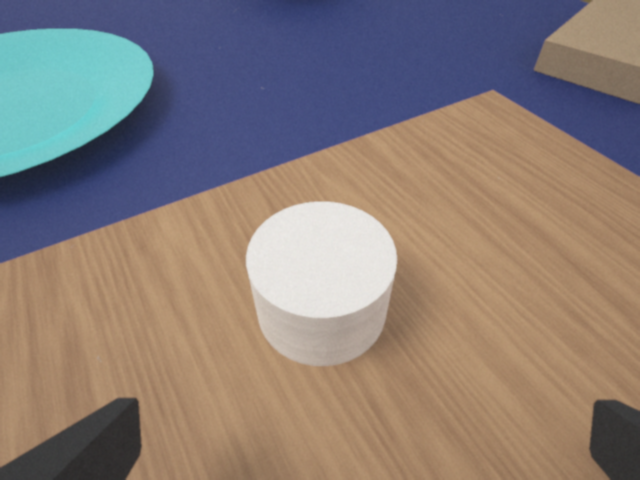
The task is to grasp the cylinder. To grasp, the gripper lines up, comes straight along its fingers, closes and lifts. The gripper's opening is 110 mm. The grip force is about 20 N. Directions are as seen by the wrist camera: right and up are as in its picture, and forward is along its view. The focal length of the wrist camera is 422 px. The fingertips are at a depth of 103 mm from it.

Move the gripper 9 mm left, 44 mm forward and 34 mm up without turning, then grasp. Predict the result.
It's held firmly, and lifts cleanly.

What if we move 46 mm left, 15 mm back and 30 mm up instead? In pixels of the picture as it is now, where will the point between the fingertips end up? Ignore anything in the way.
[151, 313]
